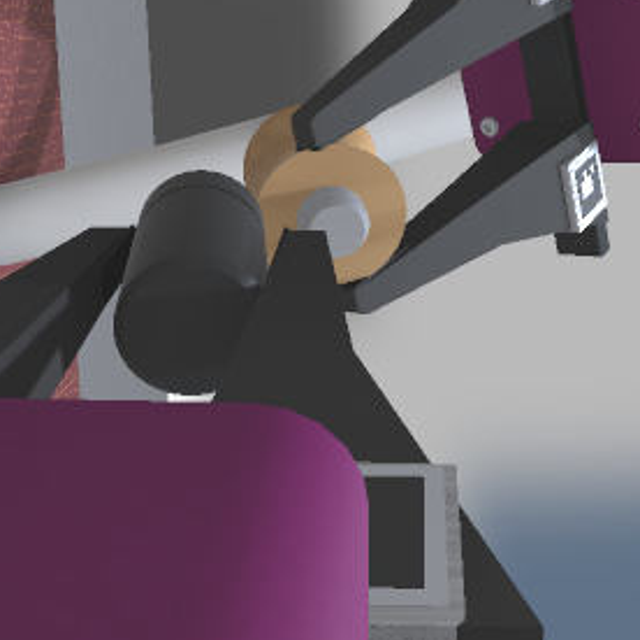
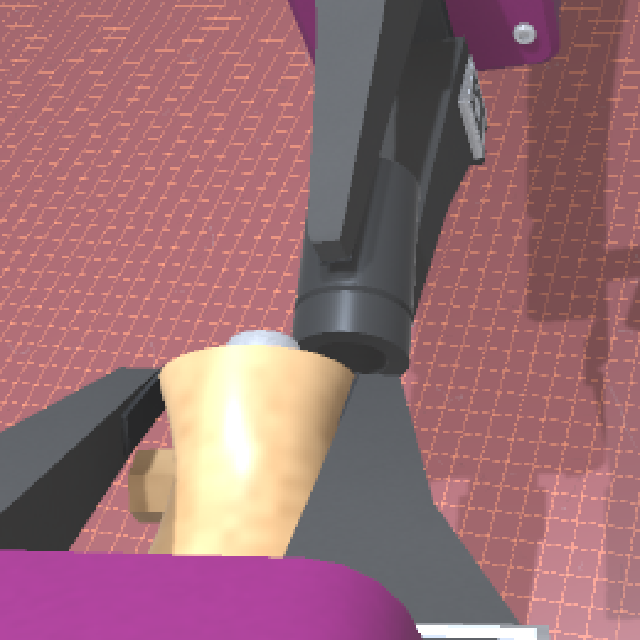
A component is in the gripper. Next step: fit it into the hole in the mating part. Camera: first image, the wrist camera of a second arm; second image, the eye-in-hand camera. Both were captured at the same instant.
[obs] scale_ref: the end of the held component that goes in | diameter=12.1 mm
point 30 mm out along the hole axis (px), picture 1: (206, 172)
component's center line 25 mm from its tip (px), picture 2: (251, 520)

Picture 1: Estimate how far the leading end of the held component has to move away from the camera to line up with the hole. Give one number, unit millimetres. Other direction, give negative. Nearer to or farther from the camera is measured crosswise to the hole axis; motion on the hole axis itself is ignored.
-6.1
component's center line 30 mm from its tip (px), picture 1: (313, 173)
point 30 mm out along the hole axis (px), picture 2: (333, 542)
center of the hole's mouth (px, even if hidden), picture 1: (201, 229)
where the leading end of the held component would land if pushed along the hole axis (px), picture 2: (270, 294)
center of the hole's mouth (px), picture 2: (349, 360)
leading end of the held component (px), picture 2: (263, 345)
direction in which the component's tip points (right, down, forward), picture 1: [0.22, 0.33, -0.92]

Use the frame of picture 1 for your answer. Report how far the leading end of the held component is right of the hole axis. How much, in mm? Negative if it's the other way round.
21.6

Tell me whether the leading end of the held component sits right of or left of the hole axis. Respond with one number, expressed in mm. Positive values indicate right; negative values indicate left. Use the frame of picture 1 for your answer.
21.6
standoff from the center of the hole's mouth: 8.3 mm

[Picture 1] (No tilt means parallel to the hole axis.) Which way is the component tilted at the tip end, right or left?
Right

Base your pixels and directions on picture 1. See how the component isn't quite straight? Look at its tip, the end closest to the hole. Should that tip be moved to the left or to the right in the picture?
Left
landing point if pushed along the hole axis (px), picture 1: (342, 250)
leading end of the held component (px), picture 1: (337, 231)
